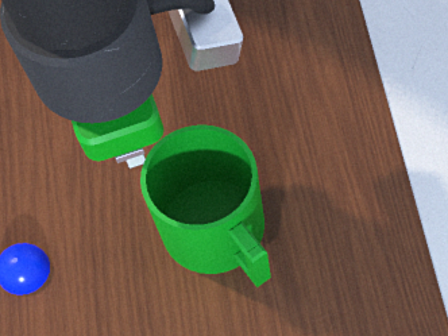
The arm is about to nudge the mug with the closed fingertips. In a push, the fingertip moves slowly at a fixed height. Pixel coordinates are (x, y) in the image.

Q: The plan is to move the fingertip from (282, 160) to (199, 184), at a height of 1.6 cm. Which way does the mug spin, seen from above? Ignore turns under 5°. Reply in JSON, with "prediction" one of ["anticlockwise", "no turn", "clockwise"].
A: {"prediction": "anticlockwise"}
